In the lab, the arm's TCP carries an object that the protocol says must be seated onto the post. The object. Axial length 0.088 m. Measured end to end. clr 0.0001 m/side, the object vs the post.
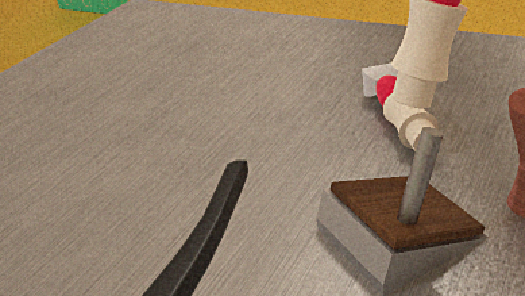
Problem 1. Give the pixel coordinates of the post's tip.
(432, 131)

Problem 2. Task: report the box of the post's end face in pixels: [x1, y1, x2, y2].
[422, 126, 443, 136]

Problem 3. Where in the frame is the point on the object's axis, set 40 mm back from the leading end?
(437, 5)

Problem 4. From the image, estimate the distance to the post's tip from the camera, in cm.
27.6 cm

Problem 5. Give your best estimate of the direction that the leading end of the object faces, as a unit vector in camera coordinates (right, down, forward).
[-0.26, 0.91, 0.31]

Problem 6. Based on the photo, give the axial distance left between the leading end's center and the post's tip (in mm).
12 mm

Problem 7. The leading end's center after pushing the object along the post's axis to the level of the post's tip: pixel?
(403, 127)

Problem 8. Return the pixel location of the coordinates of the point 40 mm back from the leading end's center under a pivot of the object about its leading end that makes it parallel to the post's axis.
(437, 5)

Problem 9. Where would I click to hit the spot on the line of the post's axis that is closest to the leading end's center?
(440, 106)

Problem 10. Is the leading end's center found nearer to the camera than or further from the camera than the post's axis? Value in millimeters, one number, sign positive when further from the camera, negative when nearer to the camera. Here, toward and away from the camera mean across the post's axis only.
-5

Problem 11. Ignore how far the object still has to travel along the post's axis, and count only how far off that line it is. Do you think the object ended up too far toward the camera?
Yes
